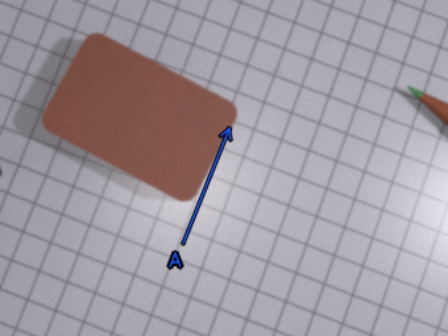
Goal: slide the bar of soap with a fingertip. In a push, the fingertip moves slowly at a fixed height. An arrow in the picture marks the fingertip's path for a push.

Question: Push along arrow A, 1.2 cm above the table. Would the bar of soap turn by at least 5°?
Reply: Yes
